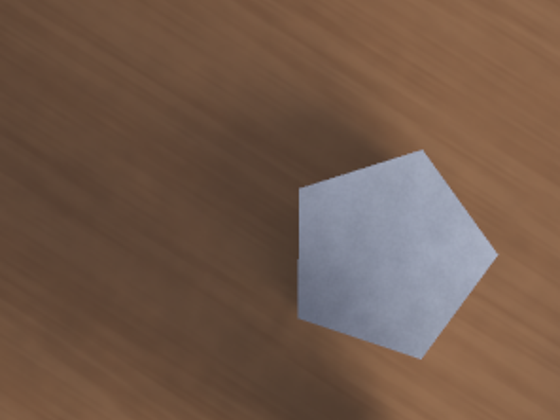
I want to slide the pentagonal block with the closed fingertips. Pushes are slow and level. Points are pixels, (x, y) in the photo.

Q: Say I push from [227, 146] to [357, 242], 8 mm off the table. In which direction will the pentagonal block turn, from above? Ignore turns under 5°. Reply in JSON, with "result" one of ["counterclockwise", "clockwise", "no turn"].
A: {"result": "no turn"}
